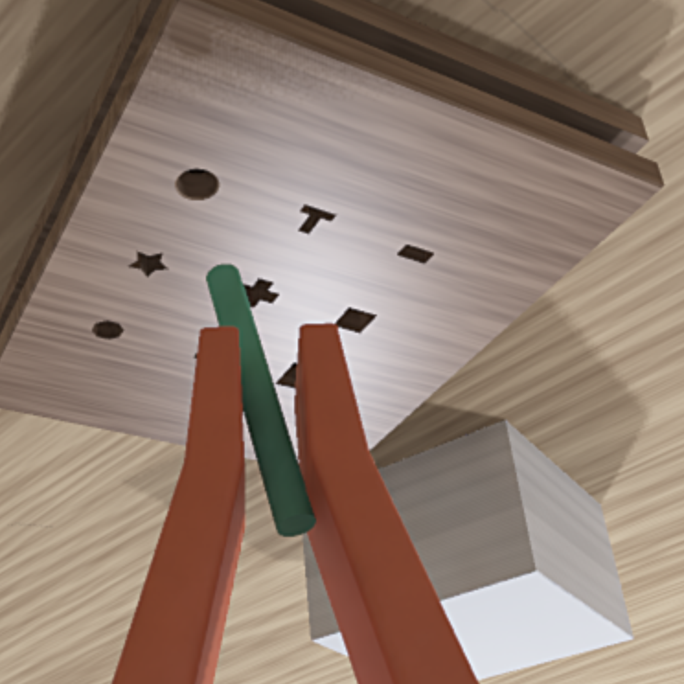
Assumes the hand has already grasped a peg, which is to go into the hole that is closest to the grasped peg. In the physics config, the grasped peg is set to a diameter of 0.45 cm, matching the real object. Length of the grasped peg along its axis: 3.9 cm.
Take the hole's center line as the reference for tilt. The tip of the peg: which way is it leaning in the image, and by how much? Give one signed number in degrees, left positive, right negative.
10°
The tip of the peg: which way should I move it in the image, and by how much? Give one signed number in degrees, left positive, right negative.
-10°
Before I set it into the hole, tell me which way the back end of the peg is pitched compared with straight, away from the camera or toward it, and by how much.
Toward the camera by 5°
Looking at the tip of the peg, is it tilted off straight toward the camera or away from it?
Away
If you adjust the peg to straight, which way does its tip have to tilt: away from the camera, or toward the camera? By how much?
Toward the camera, 5 degrees
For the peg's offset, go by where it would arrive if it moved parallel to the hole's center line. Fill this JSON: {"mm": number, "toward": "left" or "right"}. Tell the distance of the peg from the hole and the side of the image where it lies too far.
{"mm": 3.0, "toward": "right"}
